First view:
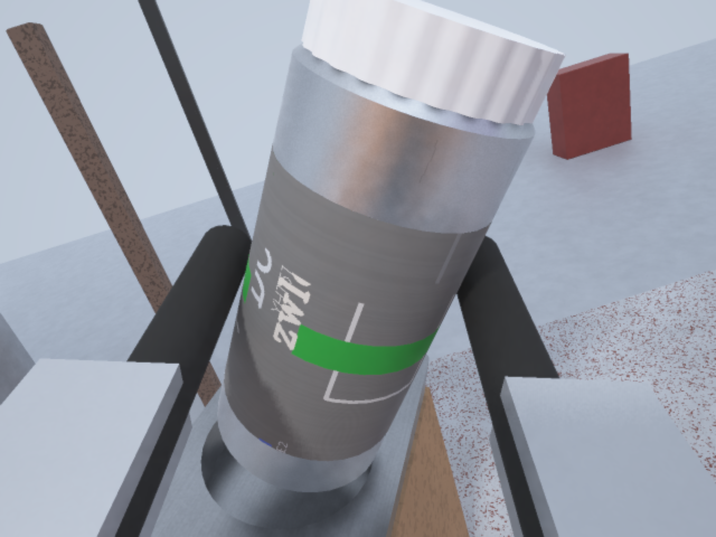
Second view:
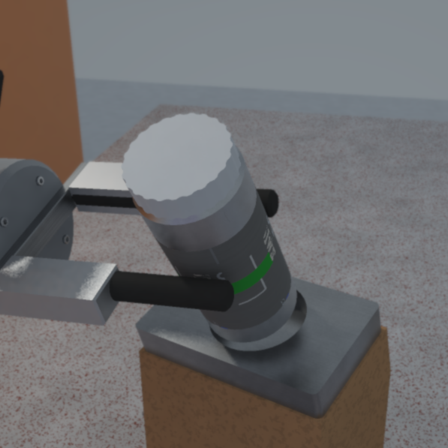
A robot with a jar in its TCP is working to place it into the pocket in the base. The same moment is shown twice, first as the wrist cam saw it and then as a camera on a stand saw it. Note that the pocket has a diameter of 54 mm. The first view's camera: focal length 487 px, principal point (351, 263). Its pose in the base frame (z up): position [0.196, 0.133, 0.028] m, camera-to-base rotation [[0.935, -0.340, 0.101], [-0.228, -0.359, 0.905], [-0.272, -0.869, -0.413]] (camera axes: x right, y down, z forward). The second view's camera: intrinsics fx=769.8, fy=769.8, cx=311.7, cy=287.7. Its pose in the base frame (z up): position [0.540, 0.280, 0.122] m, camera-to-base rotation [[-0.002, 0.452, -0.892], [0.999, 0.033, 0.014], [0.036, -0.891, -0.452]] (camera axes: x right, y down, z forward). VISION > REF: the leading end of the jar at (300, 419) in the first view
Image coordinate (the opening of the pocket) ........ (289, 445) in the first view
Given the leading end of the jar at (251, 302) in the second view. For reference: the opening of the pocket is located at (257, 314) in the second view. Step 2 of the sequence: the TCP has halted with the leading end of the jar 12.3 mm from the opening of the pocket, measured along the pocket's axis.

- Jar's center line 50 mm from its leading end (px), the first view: (345, 289)
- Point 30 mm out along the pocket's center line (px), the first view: (285, 375)
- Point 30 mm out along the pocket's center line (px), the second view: (247, 273)
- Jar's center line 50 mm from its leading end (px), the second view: (223, 248)
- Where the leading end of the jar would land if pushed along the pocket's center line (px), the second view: (255, 319)
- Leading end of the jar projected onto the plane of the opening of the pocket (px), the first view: (301, 446)
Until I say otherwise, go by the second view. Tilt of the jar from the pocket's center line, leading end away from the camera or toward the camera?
Away
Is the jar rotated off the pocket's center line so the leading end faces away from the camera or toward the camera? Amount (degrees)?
Away, 13°
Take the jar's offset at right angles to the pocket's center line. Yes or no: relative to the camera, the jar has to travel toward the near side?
No
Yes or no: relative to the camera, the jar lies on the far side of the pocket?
No
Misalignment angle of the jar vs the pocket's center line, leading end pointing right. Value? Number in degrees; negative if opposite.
8
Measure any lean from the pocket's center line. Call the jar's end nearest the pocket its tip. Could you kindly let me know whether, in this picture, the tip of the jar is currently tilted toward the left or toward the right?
The tip is tilted toward the right.
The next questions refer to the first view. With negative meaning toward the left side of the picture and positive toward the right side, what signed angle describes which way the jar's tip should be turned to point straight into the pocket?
+14°
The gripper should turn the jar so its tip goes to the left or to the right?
So the tip goes to the right.
